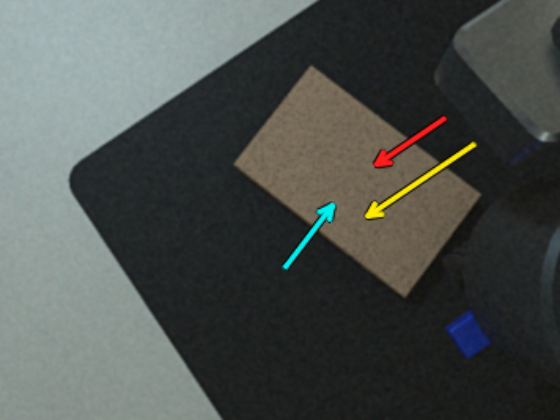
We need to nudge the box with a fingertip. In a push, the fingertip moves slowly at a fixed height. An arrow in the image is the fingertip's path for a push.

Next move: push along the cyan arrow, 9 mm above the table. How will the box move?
It slides along with almost no turn.
